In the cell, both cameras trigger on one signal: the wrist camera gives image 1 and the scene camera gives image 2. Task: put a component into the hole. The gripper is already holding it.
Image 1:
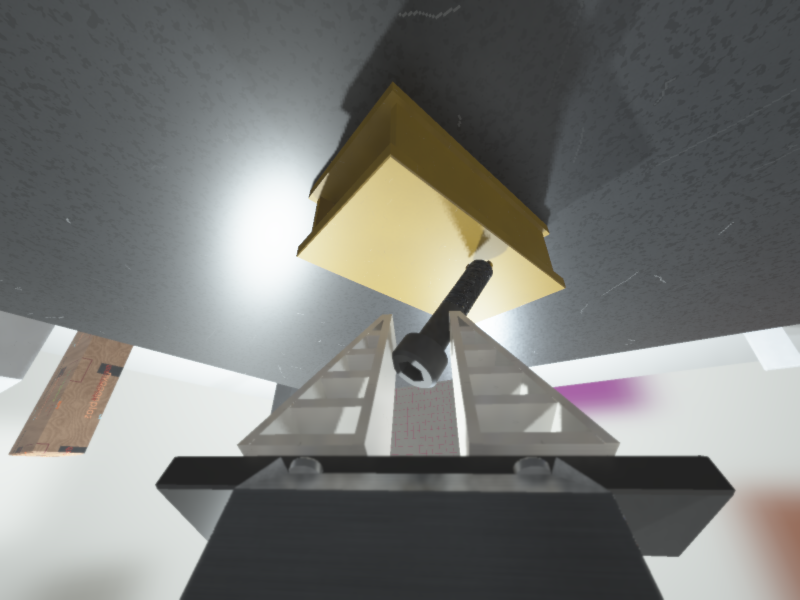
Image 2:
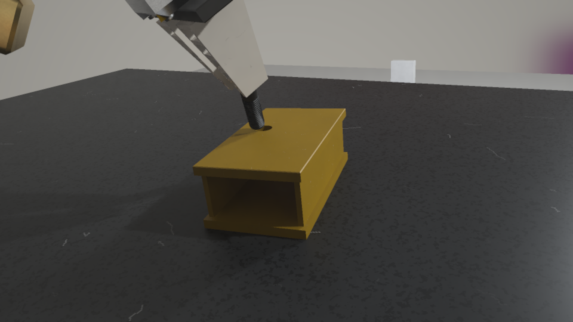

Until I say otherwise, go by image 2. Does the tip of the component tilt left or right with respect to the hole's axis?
right
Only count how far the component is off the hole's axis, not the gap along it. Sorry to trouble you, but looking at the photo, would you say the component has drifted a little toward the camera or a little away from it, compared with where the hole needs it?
toward
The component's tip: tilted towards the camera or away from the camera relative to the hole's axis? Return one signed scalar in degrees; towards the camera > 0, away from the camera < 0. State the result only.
-34.6
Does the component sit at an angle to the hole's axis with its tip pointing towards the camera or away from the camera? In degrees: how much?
34.6° away
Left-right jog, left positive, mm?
-3.7 mm
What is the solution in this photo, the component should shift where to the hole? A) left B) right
B
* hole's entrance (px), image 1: (479, 267)
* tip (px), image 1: (481, 269)
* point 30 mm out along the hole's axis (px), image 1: (488, 334)
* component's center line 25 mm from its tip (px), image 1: (454, 308)
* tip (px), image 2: (257, 123)
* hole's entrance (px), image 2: (263, 128)
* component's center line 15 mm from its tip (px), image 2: (253, 108)
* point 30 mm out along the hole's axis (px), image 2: (257, 81)
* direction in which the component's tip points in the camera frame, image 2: [0.10, 0.53, 0.85]
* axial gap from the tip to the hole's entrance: 3.9 mm
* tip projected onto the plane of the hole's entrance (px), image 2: (257, 129)
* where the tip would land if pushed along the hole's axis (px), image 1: (480, 261)
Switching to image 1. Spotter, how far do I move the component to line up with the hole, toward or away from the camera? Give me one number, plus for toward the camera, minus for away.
-4.0 mm
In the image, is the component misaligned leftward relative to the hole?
No
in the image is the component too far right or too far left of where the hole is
too far right
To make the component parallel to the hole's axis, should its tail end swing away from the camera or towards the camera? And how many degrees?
24.4° away
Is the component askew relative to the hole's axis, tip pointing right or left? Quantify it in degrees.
25.6° right
